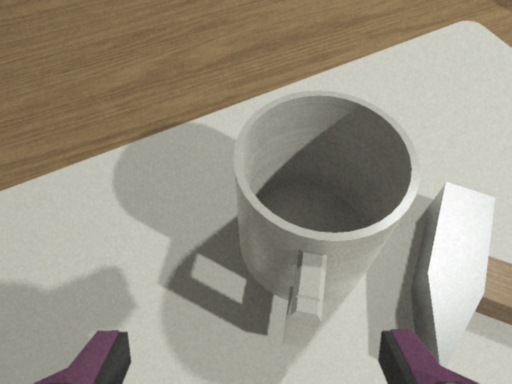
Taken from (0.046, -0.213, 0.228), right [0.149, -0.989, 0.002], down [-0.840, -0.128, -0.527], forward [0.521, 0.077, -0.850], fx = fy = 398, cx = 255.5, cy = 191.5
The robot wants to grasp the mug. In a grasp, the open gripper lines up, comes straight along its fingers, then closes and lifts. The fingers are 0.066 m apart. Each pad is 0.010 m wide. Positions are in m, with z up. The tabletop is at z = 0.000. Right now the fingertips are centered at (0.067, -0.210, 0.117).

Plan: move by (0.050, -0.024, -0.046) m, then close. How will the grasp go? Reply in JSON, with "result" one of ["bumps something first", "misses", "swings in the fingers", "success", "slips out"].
{"result": "success"}

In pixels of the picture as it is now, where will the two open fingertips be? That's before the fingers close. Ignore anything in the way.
(249, 253) and (405, 253)

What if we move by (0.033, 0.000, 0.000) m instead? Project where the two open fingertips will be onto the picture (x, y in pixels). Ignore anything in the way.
(164, 233) and (377, 233)

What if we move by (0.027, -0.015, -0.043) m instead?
(219, 300) and (388, 299)
